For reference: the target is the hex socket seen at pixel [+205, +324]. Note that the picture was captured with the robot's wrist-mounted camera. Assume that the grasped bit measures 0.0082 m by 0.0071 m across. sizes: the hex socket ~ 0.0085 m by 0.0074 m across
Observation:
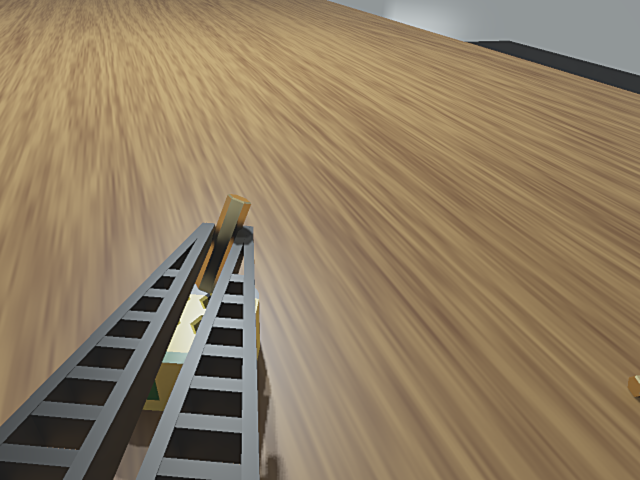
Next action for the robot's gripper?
Swing the grasped bit's top 24 degrees to the left and 14 degrees toward the viewer, pivoting on its lower end. Shift the grasped bit 1.5 mm to the left and 7.4 mm toward the viewer. Then guide it straight in.

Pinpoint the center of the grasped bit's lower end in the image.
(205, 288)

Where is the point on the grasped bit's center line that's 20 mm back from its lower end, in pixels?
(225, 236)

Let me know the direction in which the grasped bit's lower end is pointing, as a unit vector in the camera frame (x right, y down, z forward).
[-0.38, 0.90, 0.22]

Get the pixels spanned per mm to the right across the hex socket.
3.0

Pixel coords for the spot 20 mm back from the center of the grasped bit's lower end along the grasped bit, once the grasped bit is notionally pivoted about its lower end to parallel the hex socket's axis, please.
(200, 240)

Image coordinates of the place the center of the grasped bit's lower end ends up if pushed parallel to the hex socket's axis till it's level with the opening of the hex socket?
(208, 309)
